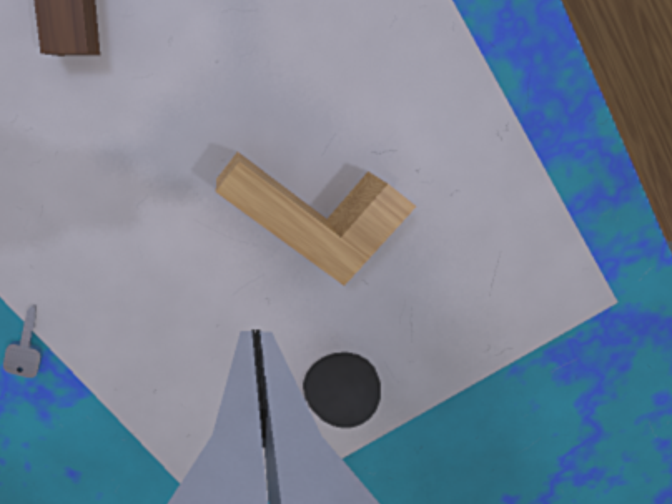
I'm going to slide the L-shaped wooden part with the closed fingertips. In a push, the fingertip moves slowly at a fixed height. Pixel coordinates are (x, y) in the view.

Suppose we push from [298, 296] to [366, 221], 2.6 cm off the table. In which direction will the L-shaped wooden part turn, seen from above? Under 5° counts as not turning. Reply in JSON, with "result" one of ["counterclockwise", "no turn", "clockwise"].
{"result": "counterclockwise"}
